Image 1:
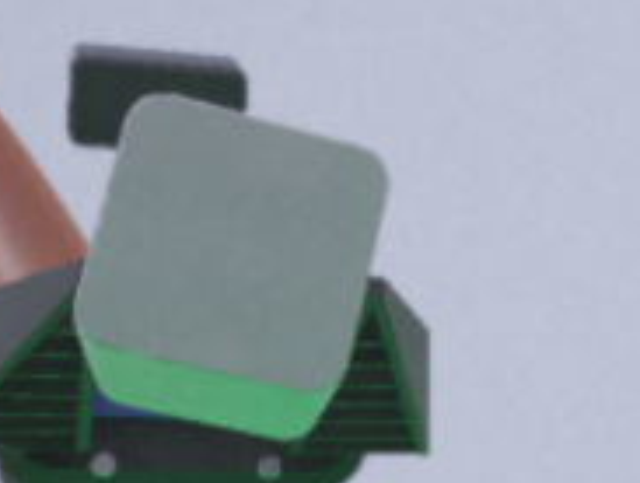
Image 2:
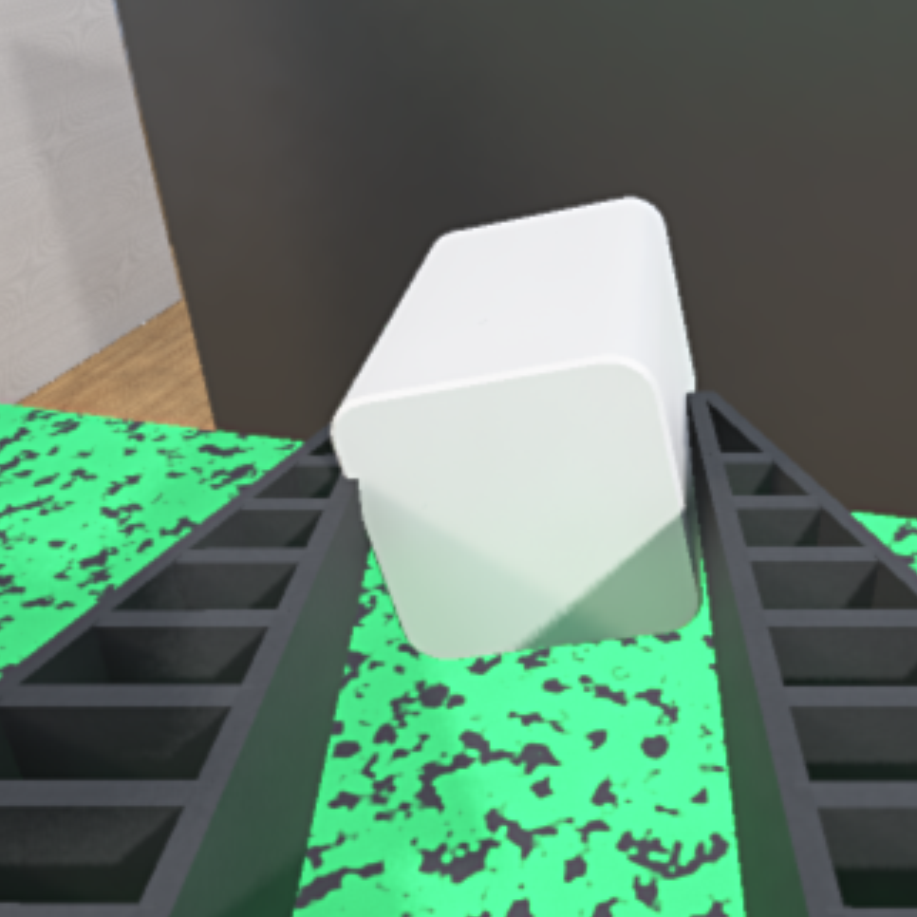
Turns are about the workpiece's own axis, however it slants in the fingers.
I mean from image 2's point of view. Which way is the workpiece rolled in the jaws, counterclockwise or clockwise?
Counterclockwise
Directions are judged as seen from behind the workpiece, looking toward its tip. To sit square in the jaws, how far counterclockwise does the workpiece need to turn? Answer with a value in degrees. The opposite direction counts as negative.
-12
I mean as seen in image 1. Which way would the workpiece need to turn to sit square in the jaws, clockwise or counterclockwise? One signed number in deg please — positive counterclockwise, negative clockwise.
12
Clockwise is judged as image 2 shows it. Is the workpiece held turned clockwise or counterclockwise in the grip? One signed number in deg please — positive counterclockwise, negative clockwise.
12
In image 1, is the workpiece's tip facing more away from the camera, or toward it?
Toward
